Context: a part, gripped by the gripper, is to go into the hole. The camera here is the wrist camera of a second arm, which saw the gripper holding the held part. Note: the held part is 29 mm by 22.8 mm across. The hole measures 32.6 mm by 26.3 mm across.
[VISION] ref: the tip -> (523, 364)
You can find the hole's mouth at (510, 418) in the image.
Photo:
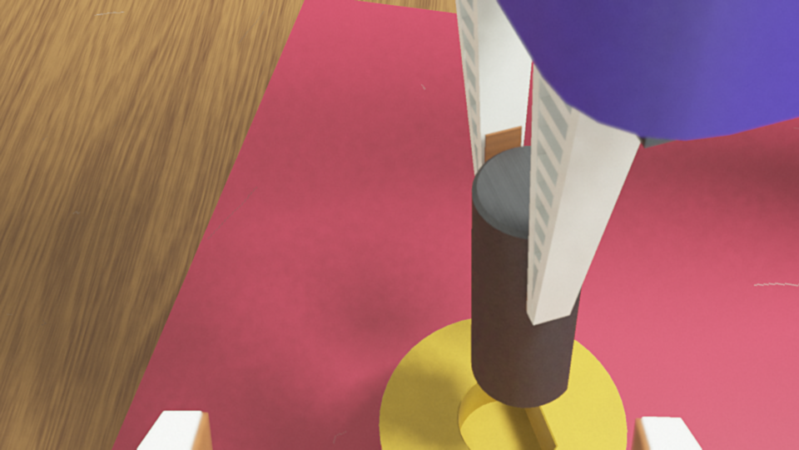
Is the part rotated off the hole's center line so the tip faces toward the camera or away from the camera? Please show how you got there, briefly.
If it were straight, the part would be seen about 30° from end-on
It's seen about 33° from end-on
Its back end leans 33 - 30 = 3° away from the camera, so its tip points toward the camera
So: toward

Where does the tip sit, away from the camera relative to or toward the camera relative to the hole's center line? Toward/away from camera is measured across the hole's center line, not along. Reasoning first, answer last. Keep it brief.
Tip at (523, 364), hole at (510, 418)
Gap along the axis ≈ 39.7 mm
Pushed straight in, it lands at (514, 429)
Its miss has a component of 9.9 px toward the camera
Scale that way ≈ 2.94 px/mm
Offset = 9.9 / 2.94 = 3.4 mm
So: toward
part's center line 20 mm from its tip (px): (526, 322)
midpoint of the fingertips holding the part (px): (521, 259)
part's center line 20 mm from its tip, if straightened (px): (527, 326)
